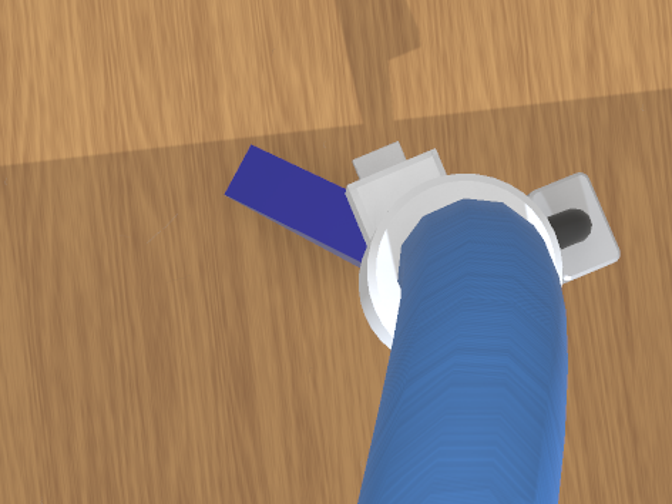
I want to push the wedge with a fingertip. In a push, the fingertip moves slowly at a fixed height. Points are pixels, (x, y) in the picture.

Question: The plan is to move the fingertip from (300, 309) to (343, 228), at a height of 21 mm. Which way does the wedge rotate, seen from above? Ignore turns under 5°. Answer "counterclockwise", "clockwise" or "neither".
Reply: counterclockwise
